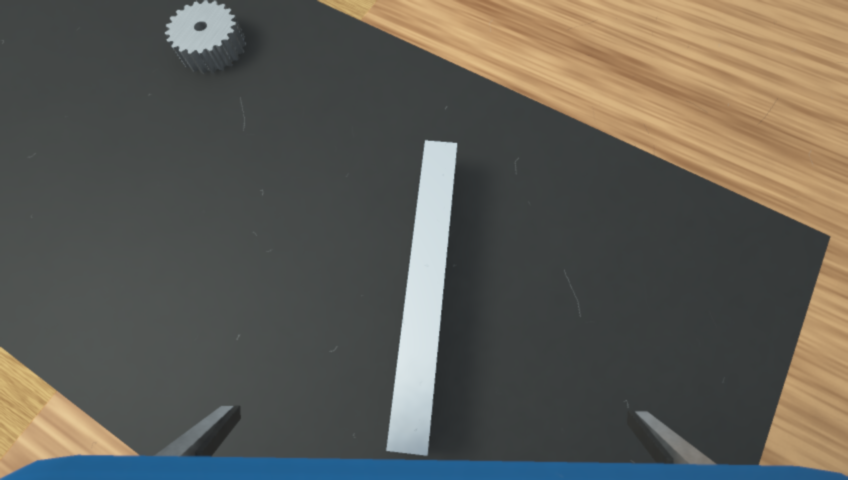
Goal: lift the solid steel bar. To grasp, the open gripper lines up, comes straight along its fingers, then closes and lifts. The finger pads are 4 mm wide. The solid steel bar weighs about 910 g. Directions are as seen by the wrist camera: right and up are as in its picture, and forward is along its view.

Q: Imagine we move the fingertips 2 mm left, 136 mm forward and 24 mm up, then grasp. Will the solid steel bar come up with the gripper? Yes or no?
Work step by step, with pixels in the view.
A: Open fingertips: (330, 283) and (519, 284)
Their height above the table: 32 mm
Way in: clear.
Between the pads: nothing. They close 1 mm short of it.
Answer: No

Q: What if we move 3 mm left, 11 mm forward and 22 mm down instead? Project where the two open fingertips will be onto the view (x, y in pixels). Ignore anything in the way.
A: (246, 470) and (600, 476)

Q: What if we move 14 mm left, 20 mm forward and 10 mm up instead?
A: (220, 360) and (555, 363)

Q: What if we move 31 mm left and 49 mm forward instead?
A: (210, 365) and (490, 368)

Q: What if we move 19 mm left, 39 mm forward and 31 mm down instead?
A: (231, 457) and (528, 462)

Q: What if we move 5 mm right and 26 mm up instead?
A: (257, 319) and (642, 322)

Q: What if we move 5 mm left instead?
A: (223, 411) and (609, 416)

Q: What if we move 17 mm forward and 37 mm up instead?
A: (262, 277) and (602, 279)

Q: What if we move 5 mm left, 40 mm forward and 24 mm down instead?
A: (271, 436) and (566, 440)
